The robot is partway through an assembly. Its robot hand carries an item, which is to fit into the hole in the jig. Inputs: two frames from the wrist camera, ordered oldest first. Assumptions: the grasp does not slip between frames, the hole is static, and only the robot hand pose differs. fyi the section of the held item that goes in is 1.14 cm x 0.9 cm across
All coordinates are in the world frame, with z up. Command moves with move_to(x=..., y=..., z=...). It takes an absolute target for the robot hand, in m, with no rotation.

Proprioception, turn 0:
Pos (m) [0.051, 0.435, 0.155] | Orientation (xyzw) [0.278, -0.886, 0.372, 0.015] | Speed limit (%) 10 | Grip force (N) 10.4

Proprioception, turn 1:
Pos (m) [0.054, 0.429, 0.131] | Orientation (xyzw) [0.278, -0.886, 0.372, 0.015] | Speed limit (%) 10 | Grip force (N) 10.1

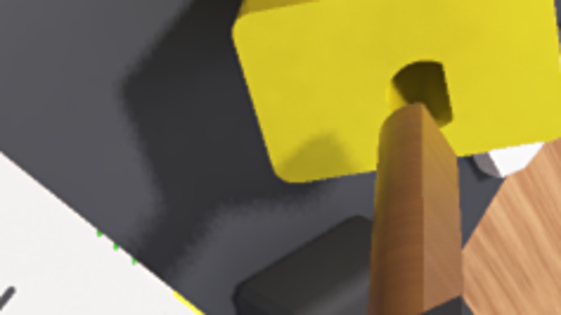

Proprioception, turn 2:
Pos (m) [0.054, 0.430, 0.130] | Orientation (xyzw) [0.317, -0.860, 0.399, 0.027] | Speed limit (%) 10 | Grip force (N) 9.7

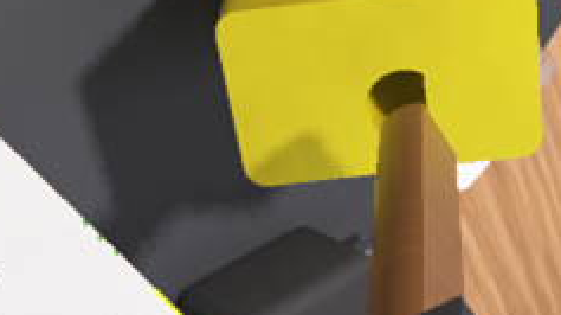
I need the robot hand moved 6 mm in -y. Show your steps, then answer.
Now at [0.054, 0.430, 0.130]
Move by [0.000, -0.006, 0.000]
x: 0.054 + 0.000 = 0.054
y: 0.430 - 0.006 = 0.424
z: 0.130 + 0.000 = 0.130
Answer: move_to(x=0.054, y=0.424, z=0.130)
